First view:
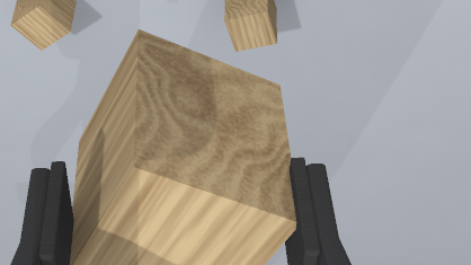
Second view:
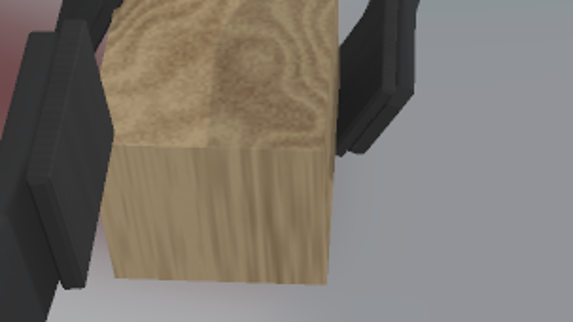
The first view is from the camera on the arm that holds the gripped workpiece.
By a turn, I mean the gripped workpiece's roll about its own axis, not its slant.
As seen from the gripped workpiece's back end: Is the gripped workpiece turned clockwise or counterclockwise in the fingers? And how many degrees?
Clockwise, 27 deg
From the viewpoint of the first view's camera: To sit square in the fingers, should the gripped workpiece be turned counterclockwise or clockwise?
Counterclockwise
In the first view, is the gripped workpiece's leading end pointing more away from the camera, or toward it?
Away
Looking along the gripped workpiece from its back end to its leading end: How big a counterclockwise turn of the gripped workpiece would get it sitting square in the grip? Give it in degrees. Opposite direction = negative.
27
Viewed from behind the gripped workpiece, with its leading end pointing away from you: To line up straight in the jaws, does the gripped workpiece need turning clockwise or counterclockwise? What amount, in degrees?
Counterclockwise, 27 deg
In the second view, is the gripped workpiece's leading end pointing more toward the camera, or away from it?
Toward
